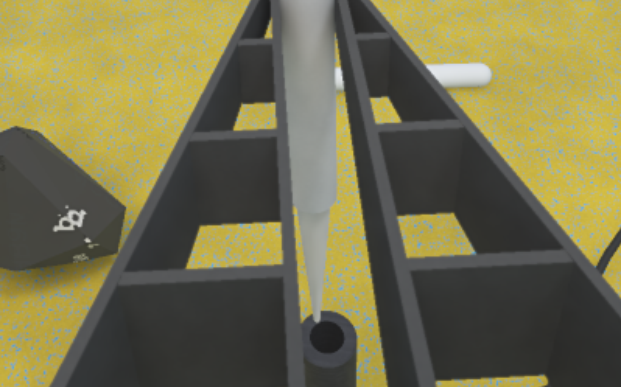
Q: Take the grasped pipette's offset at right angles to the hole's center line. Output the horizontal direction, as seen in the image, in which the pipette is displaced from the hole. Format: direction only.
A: left
